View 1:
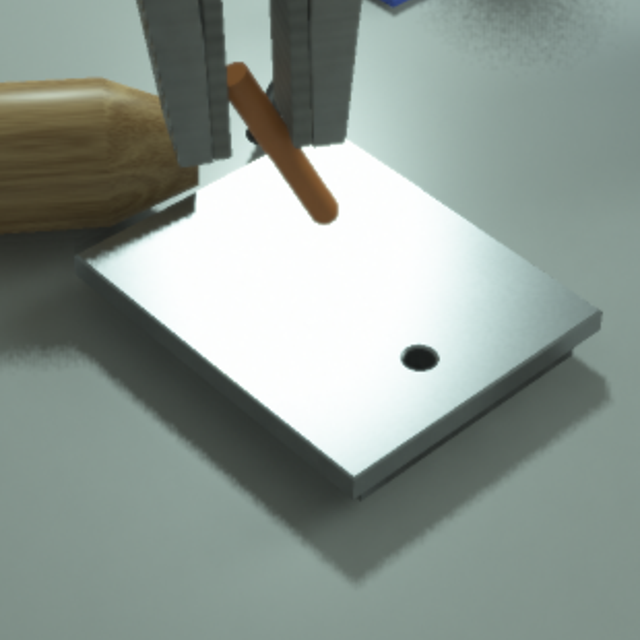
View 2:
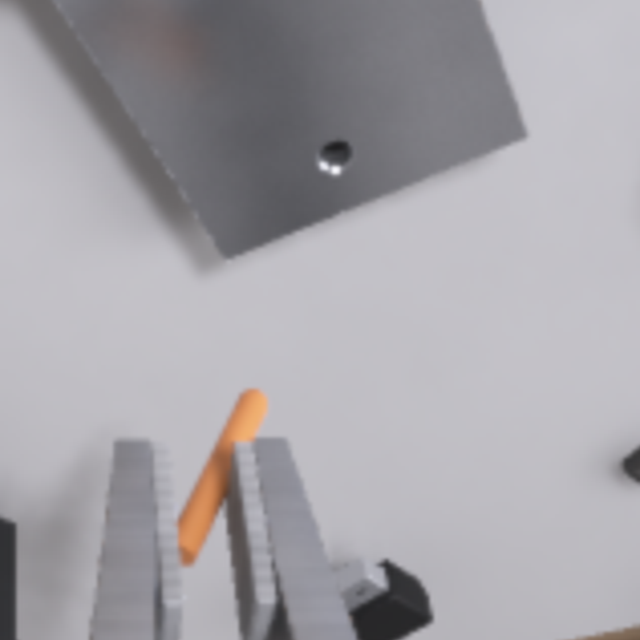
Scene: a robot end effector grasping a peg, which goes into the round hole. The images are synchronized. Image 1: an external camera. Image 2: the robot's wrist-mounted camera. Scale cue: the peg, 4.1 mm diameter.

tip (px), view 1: [330, 219]
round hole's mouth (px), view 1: [419, 357]
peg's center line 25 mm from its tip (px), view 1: [242, 89]
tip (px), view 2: [257, 394]
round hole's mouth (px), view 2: [337, 156]
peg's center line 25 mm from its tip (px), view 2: [187, 537]
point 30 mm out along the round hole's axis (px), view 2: [381, 295]
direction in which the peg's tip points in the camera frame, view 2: [0.45, -0.69, 0.57]
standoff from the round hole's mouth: 37.5 mm
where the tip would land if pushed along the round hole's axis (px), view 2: [222, 209]
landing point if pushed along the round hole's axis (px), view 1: [325, 424]
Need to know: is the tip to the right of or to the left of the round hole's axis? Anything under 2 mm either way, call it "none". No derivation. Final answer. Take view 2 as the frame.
left
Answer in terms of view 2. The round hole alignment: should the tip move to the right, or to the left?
right
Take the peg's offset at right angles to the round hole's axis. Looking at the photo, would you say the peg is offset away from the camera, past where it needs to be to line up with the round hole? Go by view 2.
Yes
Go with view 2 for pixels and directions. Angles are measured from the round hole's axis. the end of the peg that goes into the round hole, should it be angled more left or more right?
left
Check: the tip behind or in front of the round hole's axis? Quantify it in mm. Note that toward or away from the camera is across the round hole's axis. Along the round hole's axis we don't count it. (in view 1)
in front, 14.4 mm
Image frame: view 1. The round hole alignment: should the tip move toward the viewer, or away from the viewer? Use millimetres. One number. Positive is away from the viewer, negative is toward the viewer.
14.4
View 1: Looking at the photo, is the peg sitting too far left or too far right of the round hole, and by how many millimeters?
Too far left, 13.0 mm
